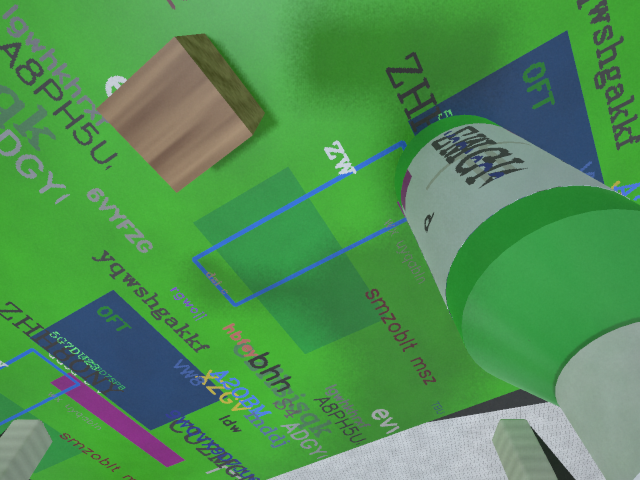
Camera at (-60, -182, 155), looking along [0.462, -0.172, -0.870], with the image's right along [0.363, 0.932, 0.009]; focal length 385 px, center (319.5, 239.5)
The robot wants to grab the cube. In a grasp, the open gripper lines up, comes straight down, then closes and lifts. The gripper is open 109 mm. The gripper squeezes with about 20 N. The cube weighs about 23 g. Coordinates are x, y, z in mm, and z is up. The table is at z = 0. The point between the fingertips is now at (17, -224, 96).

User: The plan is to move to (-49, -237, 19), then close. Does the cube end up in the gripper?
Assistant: Yes

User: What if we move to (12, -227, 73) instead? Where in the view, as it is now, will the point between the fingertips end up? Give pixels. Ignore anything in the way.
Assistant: (265, 348)

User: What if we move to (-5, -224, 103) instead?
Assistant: (223, 396)
